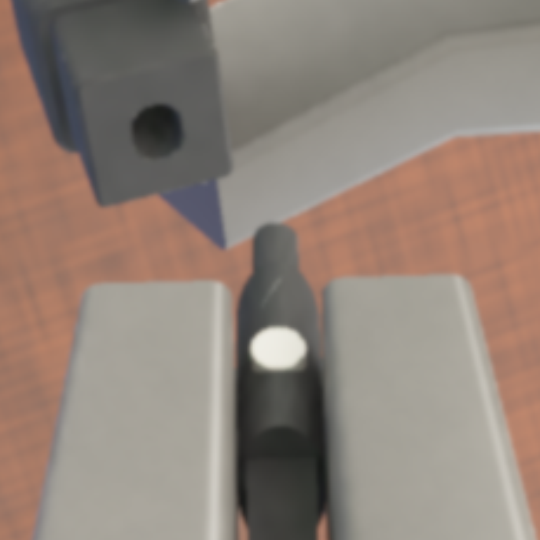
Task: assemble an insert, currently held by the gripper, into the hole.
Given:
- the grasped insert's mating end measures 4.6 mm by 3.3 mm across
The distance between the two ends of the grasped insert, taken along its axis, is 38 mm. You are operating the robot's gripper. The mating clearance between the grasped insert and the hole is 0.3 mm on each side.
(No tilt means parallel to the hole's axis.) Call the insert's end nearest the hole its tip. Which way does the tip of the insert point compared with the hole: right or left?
Right
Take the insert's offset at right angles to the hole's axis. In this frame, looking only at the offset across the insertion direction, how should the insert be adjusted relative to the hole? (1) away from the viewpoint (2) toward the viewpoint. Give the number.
1
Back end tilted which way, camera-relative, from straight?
Away from the camera.
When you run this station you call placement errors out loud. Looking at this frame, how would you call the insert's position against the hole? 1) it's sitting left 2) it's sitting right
2
